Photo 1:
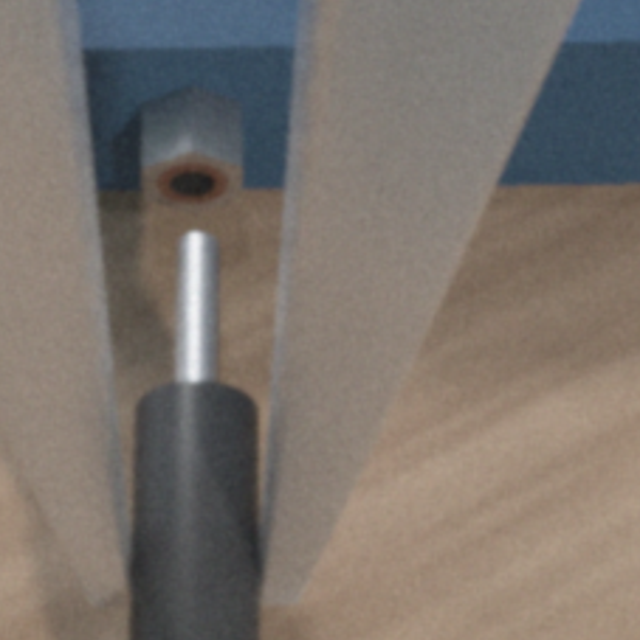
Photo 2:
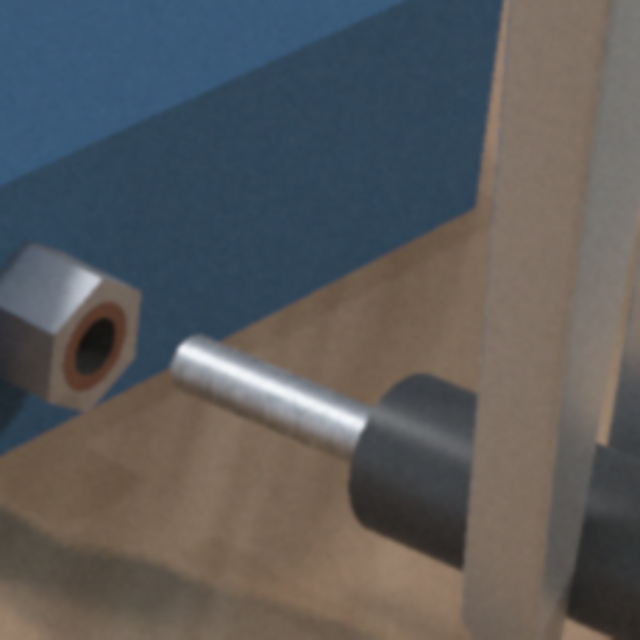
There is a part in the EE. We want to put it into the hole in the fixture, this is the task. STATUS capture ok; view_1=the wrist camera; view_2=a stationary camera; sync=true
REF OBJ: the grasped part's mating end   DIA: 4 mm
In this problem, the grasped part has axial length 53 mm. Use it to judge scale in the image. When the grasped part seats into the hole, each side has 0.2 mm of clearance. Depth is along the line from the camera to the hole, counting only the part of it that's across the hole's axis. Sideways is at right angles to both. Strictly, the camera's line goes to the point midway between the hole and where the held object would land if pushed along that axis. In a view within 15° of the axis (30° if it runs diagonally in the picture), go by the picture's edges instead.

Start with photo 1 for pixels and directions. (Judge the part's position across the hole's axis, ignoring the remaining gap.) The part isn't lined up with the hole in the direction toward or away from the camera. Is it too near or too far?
Too near
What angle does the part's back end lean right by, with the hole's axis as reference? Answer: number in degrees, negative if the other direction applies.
-1
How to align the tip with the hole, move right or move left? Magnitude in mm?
0.5 mm left
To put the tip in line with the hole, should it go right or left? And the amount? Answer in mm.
0.5 mm left
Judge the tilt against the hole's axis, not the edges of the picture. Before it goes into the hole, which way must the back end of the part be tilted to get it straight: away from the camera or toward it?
The back end must be tilted 4° away from the camera.
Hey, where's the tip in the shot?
(198, 240)
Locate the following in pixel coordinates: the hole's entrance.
(192, 183)
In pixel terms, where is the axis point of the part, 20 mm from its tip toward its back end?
(196, 432)
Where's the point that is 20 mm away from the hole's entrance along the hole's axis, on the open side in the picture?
(194, 377)
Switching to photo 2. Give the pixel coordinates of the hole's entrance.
(94, 346)
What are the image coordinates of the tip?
(184, 360)
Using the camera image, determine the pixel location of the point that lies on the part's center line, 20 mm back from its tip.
(425, 463)
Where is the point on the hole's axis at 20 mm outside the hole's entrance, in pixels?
(328, 465)
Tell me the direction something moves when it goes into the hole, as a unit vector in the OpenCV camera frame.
[-0.69, -0.31, 0.65]
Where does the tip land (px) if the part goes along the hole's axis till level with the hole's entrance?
(102, 318)
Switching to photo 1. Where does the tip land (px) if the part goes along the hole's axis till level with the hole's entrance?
(197, 171)
